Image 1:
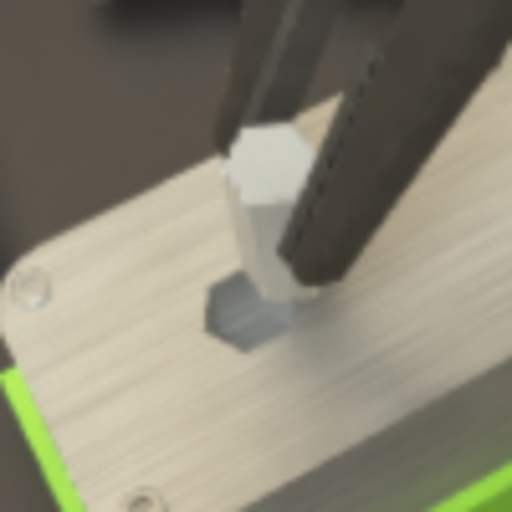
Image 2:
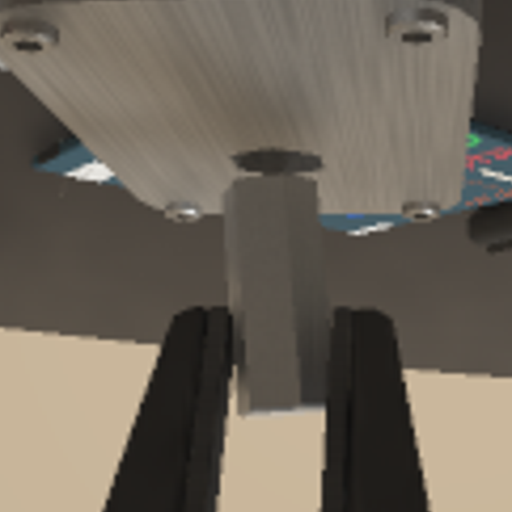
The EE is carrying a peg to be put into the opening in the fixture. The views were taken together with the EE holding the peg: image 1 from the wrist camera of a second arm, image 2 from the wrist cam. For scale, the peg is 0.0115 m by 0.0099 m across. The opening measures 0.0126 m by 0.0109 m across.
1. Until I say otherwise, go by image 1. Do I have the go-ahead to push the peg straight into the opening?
No. Tilt the peg's rear end 6° farther from the camera, pivoting on its tip. Turn it 23° counterclockwise, as seen from its rear end. Shift the peg 0.6 cm left and 0.2 cm closer to the camera. Then slide it straight in.
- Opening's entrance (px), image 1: [249, 307]
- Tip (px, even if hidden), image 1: [289, 264]
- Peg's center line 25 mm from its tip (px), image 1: [271, 169]
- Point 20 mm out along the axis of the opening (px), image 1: [225, 222]
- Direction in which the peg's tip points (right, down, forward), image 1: [0.00, 0.60, 0.80]
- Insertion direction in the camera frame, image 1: [0.05, 0.67, 0.74]
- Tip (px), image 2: [268, 185]
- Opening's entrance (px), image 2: [277, 162]
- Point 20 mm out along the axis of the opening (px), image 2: [273, 323]
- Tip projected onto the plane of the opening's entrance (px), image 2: [270, 147]
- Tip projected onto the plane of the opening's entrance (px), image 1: [294, 283]
